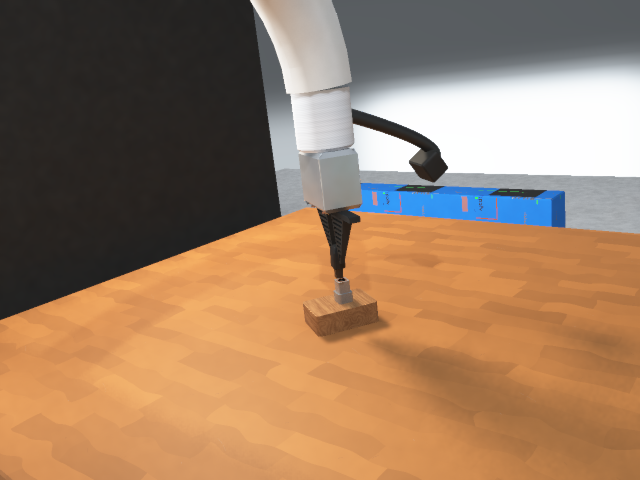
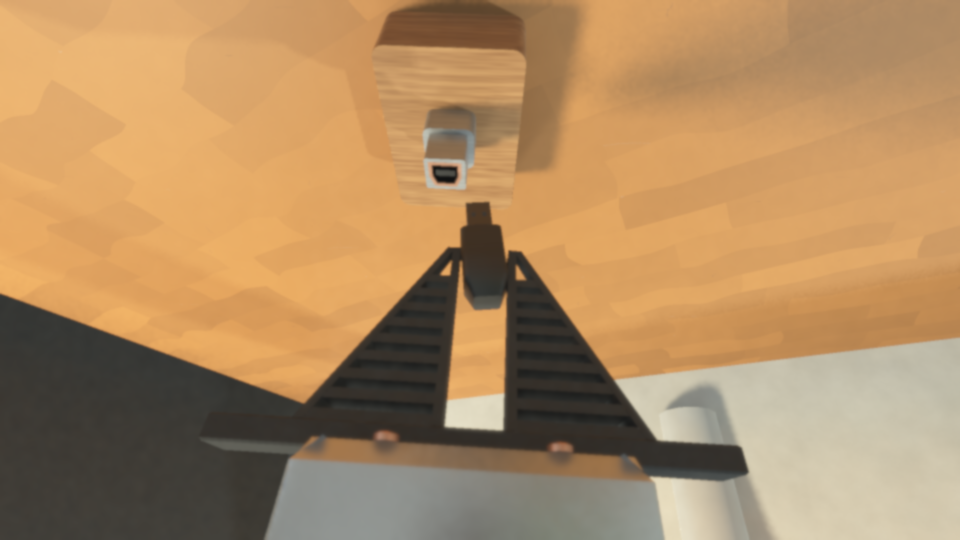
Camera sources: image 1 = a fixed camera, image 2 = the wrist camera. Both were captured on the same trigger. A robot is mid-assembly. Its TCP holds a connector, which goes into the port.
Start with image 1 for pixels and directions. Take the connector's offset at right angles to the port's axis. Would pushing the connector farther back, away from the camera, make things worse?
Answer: No

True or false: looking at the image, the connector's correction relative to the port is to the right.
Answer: True

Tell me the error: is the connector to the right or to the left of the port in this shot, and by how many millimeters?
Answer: To the left, 2.8 millimeters

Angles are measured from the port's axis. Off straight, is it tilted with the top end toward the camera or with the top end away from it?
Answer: Top toward

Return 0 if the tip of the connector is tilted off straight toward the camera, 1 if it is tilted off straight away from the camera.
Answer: 1

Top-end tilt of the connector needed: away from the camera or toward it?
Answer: The top end needs tilting 7.4° away from the camera.

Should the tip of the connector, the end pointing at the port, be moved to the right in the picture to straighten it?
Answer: Yes

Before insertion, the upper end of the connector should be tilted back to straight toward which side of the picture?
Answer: Left
